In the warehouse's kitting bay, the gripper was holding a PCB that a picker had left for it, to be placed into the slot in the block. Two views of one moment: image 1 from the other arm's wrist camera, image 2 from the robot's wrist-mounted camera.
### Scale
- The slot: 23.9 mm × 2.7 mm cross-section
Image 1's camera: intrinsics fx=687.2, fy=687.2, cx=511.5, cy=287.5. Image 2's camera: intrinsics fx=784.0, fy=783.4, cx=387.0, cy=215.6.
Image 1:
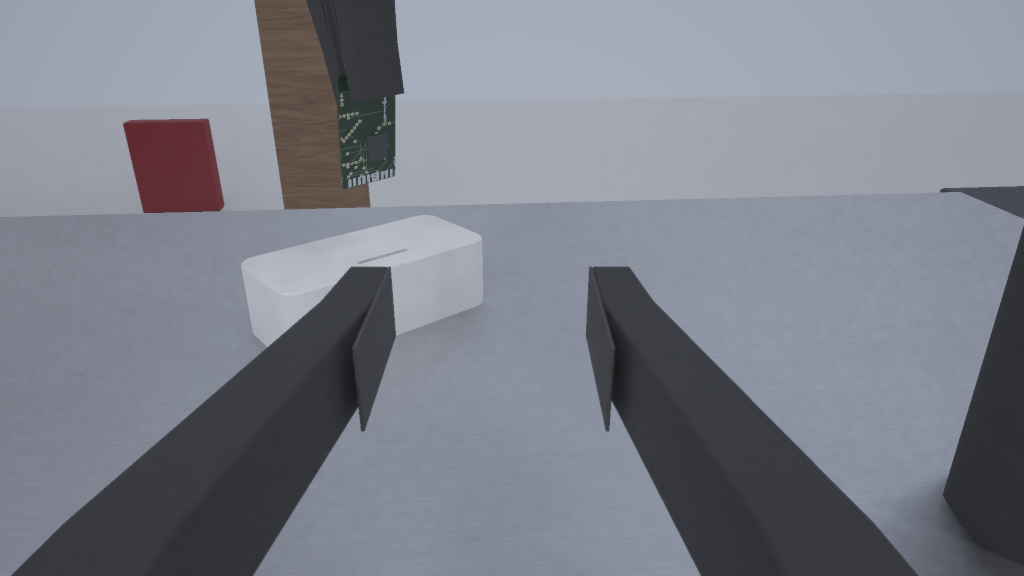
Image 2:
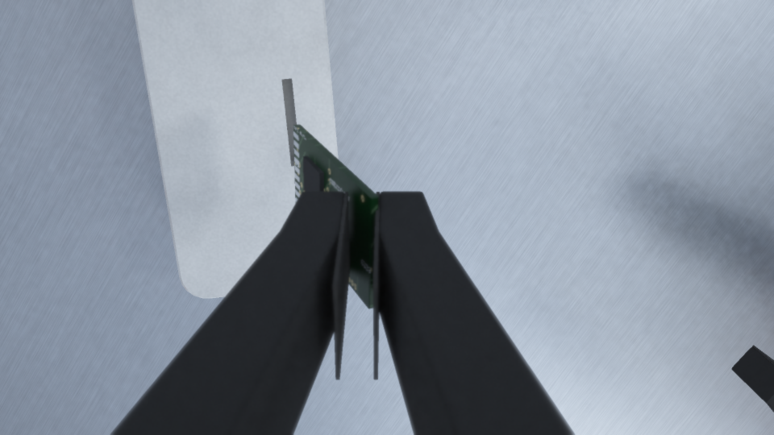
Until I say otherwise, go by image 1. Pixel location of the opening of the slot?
[383, 256]

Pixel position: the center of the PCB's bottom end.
[369, 182]

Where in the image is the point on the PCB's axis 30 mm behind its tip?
[367, 112]

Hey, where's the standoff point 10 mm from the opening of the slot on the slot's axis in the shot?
[381, 233]

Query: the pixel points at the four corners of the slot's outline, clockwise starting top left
[356, 262], [405, 248], [409, 250], [359, 264]

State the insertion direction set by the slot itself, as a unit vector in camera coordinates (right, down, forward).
[0.00, 0.91, 0.41]

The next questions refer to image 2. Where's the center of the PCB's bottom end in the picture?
[297, 171]

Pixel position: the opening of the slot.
[291, 123]

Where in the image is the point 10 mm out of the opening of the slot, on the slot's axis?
[292, 132]

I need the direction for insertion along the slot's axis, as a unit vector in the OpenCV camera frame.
[-0.13, -0.34, 0.93]

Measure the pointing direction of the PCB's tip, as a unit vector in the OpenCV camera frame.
[-0.40, -0.38, 0.83]

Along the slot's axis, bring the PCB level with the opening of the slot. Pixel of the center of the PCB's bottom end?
[294, 136]

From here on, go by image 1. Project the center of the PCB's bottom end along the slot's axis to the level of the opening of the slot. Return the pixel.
[375, 258]

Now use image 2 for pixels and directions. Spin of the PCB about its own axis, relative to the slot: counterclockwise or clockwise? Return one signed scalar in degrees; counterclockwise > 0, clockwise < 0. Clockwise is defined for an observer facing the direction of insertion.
-4

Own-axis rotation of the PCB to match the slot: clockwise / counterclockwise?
counterclockwise

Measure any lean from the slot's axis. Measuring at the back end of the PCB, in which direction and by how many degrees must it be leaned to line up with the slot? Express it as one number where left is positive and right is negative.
+16°

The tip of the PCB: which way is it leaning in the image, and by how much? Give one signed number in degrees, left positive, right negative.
16°

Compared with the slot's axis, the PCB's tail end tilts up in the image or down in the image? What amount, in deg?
down, 4 degrees

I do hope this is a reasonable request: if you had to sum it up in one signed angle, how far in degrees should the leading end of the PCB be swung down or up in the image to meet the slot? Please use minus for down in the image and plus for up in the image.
-4°

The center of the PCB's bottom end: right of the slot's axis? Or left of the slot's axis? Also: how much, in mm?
right, 0.6 mm

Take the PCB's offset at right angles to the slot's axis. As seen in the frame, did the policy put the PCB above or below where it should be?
Below

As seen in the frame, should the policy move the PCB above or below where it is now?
Above
